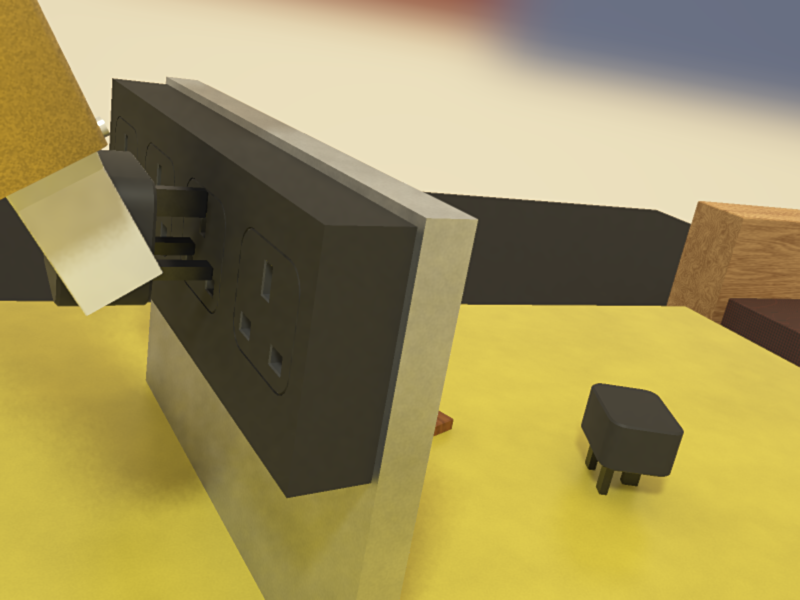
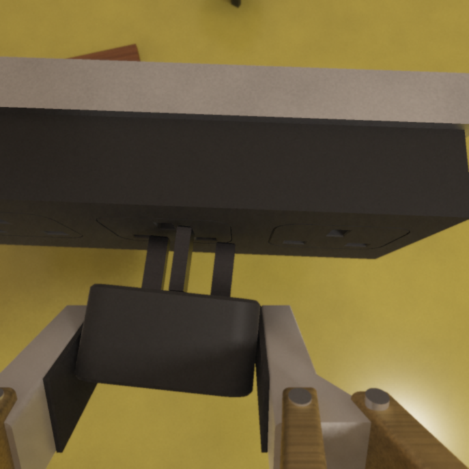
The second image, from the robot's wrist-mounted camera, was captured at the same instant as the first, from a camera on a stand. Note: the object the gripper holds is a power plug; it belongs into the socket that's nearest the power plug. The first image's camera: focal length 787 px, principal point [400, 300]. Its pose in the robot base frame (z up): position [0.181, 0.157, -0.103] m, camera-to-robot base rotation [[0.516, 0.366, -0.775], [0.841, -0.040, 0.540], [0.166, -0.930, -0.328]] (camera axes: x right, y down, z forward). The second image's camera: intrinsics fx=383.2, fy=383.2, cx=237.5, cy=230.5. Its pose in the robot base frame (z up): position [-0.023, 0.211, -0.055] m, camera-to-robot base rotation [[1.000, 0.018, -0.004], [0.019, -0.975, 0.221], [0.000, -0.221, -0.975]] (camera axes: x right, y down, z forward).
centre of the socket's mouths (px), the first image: [201, 244]
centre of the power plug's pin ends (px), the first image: [204, 227]
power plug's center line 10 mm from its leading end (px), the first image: [169, 226]
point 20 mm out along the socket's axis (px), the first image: [134, 243]
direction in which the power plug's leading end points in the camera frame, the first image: [0.88, -0.01, 0.47]
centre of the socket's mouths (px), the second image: [169, 231]
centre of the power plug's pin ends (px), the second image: [189, 234]
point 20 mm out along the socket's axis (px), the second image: [164, 293]
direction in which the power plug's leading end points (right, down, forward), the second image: [0.10, -0.97, 0.22]
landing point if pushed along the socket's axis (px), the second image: [190, 227]
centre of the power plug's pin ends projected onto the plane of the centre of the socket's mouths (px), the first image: [211, 227]
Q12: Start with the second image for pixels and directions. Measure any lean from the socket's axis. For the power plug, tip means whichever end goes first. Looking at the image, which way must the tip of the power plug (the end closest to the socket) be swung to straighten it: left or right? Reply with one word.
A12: left
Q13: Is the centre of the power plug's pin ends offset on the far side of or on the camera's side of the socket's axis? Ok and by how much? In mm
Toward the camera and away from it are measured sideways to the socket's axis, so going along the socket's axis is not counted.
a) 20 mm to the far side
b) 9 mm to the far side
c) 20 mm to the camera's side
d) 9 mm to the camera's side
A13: d
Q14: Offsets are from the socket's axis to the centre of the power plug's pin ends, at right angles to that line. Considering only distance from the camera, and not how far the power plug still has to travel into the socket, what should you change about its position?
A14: Move it farther from the camera
